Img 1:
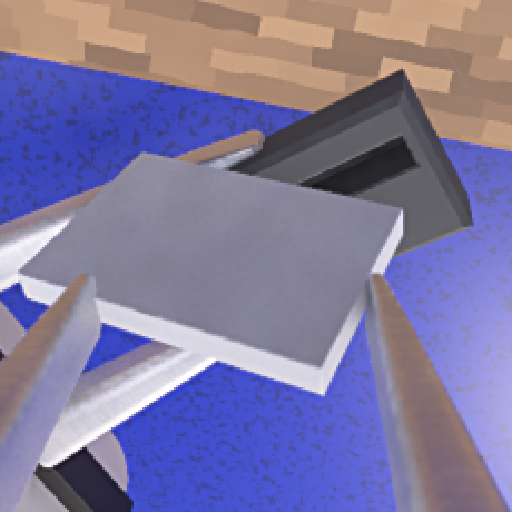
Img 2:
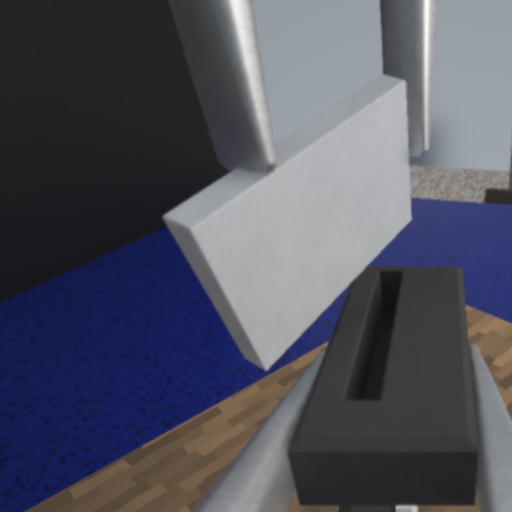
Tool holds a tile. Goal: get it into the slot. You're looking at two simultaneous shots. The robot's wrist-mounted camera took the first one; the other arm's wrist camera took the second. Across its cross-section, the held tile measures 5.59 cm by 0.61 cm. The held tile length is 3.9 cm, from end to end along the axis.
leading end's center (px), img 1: [265, 190]
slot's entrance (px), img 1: [288, 206]
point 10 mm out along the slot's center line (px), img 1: [281, 229]
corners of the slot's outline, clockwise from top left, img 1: [172, 242], [401, 136], [417, 165], [189, 267]
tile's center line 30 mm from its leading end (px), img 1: [186, 293]
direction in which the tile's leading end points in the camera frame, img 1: [0.41, -0.58, 0.70]
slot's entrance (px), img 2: [379, 319]
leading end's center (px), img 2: [339, 279]
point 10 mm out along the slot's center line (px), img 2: [376, 284]
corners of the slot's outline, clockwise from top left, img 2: [379, 269], [402, 269], [379, 398], [343, 398]
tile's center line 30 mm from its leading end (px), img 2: [316, 175]
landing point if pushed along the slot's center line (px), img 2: [344, 315]
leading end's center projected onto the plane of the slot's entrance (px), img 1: [273, 167]
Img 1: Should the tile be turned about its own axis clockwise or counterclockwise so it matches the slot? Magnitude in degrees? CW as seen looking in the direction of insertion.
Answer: counterclockwise, 29.4 degrees
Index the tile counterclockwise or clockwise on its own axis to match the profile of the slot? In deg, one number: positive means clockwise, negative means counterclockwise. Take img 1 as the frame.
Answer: -29.4
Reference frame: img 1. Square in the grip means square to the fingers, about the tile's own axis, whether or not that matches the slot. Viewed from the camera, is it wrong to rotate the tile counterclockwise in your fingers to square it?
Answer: Yes
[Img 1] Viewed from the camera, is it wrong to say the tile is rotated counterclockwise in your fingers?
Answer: No
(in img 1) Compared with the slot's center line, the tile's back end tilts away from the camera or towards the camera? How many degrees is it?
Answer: away, 15.8 degrees
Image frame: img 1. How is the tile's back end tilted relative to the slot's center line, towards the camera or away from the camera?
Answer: away
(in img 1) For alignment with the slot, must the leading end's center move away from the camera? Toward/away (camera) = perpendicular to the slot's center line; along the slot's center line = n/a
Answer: yes
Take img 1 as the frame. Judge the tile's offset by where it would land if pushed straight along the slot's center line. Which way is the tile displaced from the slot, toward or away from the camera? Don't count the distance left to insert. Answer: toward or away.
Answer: toward
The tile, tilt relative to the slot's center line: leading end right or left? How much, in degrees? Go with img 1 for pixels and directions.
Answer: right, 12.6 degrees
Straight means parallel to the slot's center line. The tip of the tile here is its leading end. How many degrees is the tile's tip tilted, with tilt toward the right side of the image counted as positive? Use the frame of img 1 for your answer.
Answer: 12.6°
